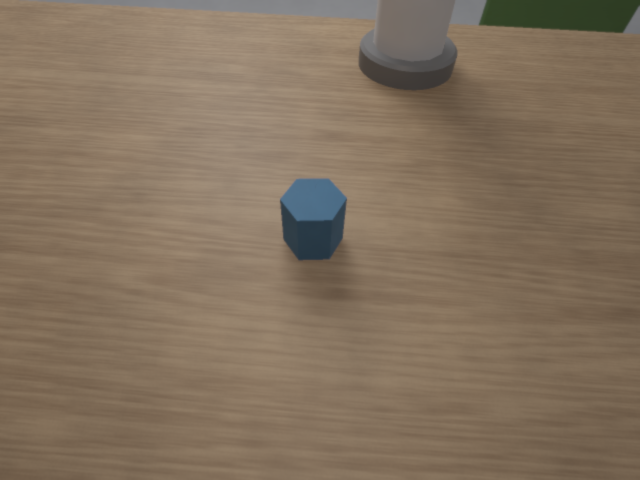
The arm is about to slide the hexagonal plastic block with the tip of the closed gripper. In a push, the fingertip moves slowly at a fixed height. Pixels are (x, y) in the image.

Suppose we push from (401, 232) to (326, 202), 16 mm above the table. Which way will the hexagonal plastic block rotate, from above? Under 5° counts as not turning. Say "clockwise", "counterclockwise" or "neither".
counterclockwise
